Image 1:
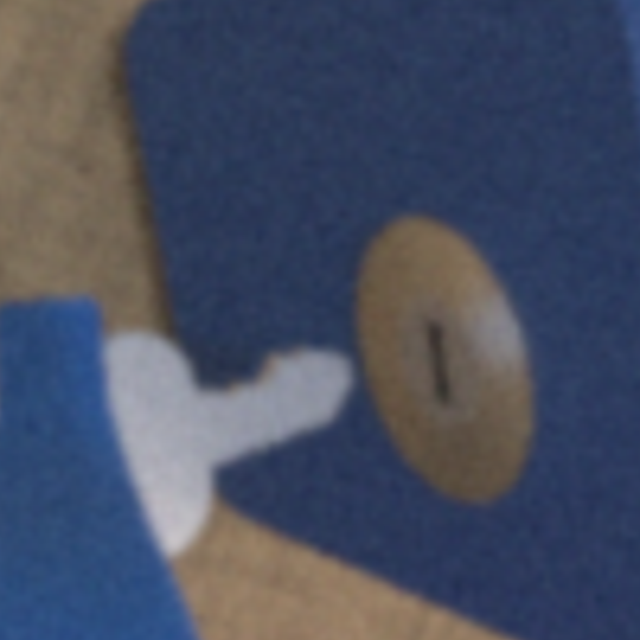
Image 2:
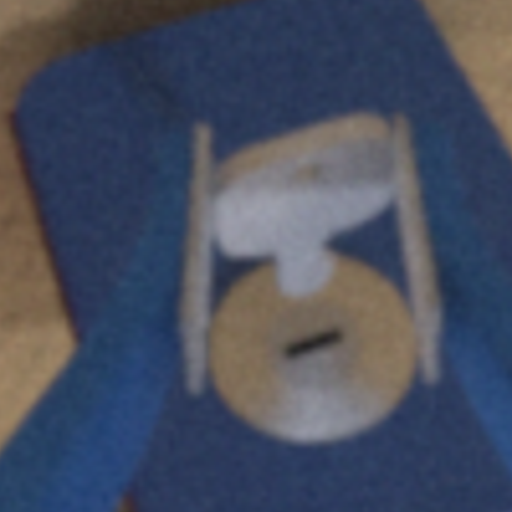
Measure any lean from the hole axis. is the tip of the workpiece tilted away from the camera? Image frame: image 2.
yes
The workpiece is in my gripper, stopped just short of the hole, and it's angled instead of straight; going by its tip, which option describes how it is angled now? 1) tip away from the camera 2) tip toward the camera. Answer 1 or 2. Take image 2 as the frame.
1
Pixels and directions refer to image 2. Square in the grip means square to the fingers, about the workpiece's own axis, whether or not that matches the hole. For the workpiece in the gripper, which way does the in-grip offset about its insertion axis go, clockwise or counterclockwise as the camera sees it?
counterclockwise
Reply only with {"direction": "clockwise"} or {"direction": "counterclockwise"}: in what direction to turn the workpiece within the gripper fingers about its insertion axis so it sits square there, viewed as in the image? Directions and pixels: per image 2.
{"direction": "clockwise"}
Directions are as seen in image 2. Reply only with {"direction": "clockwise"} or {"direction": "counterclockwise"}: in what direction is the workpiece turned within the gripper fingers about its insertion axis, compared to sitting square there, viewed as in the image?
{"direction": "counterclockwise"}
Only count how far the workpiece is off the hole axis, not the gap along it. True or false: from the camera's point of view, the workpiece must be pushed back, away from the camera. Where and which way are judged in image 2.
False
